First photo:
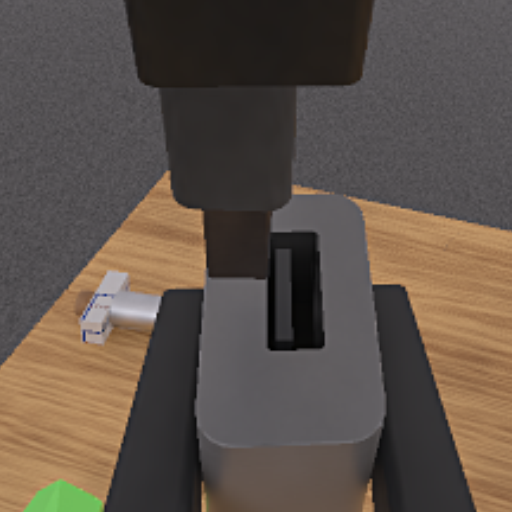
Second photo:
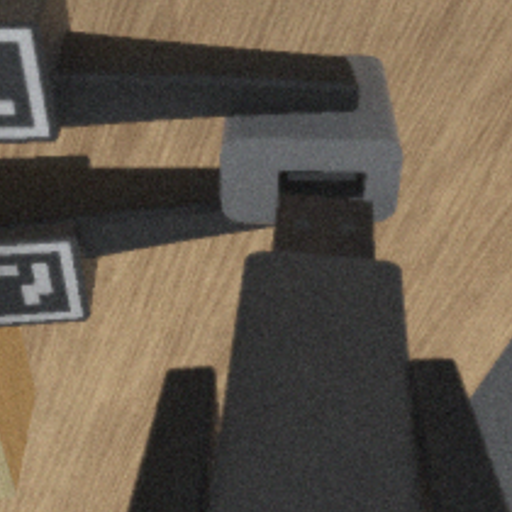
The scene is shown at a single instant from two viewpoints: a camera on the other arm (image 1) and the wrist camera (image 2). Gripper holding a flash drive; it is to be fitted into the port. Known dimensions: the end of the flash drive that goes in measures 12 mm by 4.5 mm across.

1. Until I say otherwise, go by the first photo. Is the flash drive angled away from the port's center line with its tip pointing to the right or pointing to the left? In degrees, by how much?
0 degrees
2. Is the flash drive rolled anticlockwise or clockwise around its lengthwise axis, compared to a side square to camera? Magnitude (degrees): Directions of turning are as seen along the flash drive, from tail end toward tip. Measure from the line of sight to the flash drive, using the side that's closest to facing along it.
5 degrees clockwise
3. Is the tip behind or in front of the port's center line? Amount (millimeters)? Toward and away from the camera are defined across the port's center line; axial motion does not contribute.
0.5 mm in front
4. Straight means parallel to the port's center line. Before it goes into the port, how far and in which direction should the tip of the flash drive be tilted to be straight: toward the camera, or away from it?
4° toward the camera
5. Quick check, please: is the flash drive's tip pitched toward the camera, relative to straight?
No
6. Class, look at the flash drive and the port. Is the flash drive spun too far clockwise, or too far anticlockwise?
clockwise
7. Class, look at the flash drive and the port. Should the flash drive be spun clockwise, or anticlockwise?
anticlockwise
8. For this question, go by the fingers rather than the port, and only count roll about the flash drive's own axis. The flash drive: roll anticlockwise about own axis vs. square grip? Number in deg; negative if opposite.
-4
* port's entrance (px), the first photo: (294, 287)
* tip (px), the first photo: (243, 214)
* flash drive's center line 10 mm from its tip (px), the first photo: (241, 129)
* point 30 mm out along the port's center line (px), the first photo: (309, 12)
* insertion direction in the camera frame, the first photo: [-0.08, 0.75, 0.66]
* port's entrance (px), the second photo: (321, 185)
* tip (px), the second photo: (324, 209)
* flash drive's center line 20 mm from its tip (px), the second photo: (320, 330)
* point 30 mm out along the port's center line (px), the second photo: (333, 353)
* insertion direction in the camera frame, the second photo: [-0.09, -0.58, 0.81]
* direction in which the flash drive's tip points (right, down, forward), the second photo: [-0.02, -0.58, 0.82]
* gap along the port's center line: 10.6 mm
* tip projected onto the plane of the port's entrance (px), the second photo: (320, 160)
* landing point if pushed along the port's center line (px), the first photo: (244, 291)
